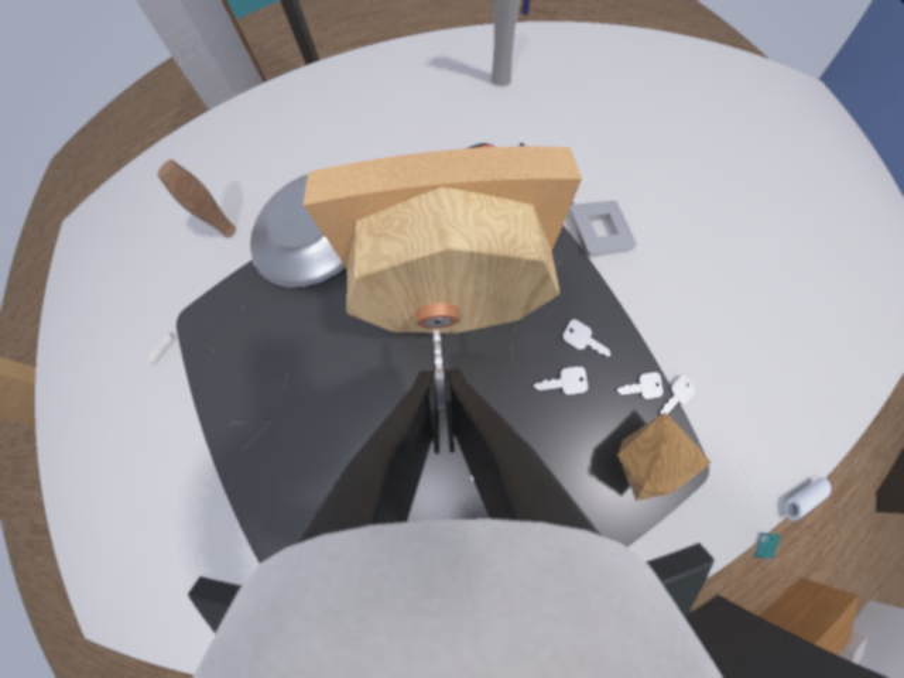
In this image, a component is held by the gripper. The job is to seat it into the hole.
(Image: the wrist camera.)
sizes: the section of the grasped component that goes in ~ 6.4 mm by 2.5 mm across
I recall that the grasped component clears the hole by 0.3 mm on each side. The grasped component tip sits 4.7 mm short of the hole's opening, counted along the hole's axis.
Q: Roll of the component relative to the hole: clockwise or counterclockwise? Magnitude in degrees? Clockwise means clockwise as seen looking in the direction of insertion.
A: Unclear from this view: probably between 14° clockwise and 35° counterclockwise. A closer look or another angle would help.
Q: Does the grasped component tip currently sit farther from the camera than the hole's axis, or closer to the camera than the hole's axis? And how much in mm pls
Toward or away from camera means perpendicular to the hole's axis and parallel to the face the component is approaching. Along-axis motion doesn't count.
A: Closer, 2.0 mm
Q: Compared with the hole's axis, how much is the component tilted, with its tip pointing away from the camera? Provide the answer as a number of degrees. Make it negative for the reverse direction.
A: 1
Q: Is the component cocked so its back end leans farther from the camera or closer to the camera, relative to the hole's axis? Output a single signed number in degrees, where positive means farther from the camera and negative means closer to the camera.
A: -1
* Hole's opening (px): (437, 322)
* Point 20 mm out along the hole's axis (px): (440, 362)
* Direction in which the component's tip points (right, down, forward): [-0.08, -0.96, 0.26]
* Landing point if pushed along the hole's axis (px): (435, 321)
